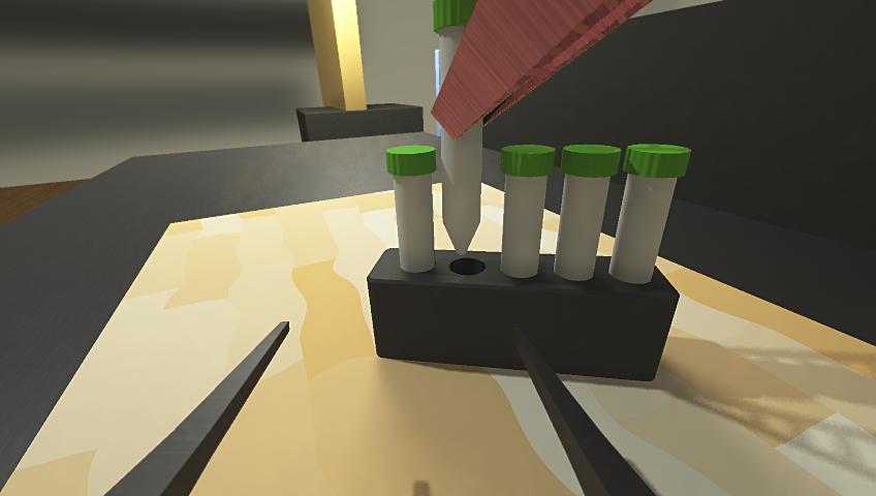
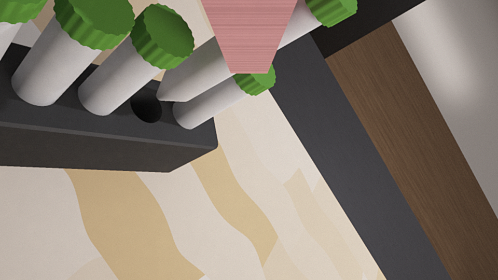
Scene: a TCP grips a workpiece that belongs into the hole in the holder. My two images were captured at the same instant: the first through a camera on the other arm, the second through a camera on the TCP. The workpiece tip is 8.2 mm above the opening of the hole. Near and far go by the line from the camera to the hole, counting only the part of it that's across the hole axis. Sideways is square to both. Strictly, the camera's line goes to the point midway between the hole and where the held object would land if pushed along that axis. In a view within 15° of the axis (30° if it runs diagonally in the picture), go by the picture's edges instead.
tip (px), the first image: (461, 253)
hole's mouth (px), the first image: (467, 266)
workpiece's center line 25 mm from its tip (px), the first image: (461, 201)
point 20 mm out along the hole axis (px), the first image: (467, 228)
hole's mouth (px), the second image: (146, 106)
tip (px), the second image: (159, 96)
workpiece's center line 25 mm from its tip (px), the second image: (191, 76)
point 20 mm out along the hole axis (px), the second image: (169, 89)
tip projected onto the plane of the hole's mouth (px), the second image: (150, 103)
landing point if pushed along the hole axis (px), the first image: (461, 268)
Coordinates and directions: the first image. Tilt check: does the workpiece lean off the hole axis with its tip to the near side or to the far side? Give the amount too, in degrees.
4 degrees to the near side
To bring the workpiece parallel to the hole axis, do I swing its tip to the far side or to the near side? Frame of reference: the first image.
far side
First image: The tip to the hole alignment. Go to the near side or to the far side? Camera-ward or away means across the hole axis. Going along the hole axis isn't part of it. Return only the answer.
far side
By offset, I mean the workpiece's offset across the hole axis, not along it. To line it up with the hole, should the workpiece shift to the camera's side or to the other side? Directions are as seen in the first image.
the other side
